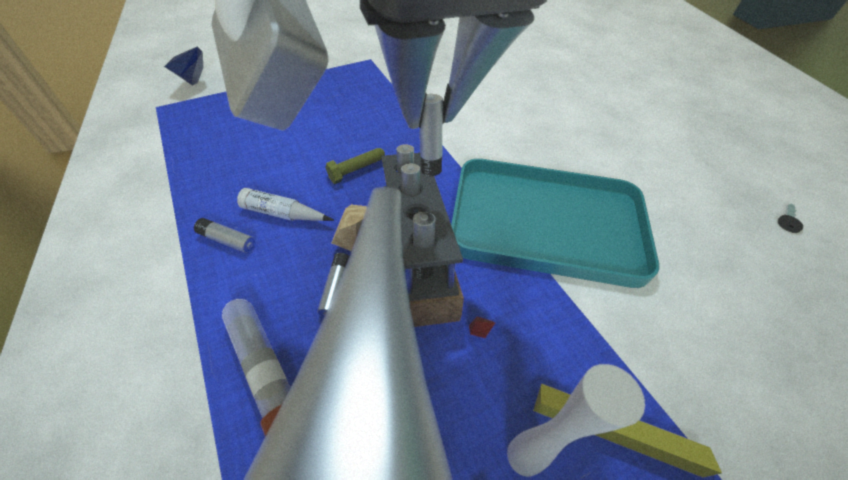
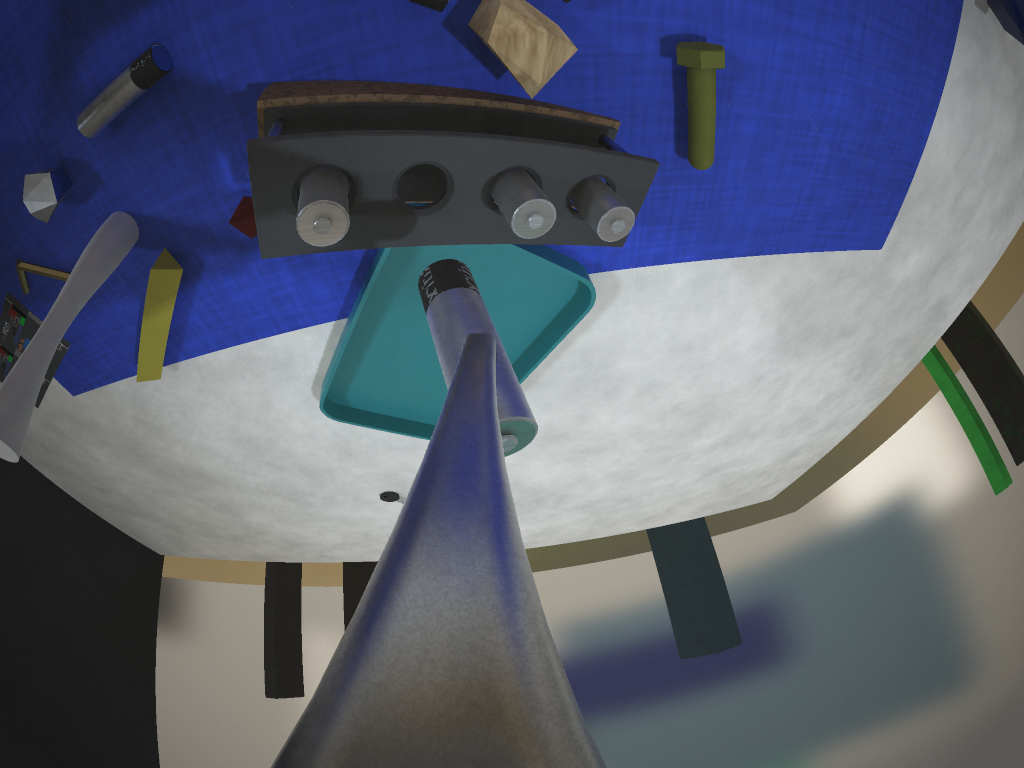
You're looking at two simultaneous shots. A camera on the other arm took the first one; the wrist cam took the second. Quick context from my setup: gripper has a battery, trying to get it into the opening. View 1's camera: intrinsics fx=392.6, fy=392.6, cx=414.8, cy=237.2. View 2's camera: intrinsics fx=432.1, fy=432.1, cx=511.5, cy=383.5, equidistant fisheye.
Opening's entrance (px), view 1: (416, 211)
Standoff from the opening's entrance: 32.9 mm
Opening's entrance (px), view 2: (423, 189)
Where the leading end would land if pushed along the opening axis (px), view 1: (430, 209)
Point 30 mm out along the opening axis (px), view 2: (443, 243)
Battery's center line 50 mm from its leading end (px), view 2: (503, 441)
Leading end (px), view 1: (431, 170)
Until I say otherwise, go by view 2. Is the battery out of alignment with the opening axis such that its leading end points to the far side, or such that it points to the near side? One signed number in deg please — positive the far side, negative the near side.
2
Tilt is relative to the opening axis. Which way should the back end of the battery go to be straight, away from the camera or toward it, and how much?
Away from the camera, 2 degrees.
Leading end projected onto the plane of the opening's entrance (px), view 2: (422, 217)
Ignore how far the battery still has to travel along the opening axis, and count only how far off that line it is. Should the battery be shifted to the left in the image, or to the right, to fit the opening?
It should be shifted to the right.
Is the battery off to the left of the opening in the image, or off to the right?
It's off to the left.
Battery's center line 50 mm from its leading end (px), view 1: (430, 98)
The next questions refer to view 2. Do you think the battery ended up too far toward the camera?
No
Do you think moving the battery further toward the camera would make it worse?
No
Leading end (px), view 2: (444, 280)
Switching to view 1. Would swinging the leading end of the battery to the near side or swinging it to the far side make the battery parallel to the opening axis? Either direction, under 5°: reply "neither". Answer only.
neither
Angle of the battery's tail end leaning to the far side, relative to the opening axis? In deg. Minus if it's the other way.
-1
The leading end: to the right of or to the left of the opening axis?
Right
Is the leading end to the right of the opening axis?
Yes
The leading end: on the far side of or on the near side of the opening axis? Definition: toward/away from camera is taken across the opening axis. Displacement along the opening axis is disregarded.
Far side
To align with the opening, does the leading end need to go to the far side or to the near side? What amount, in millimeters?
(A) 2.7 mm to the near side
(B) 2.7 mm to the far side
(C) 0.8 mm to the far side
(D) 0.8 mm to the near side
A
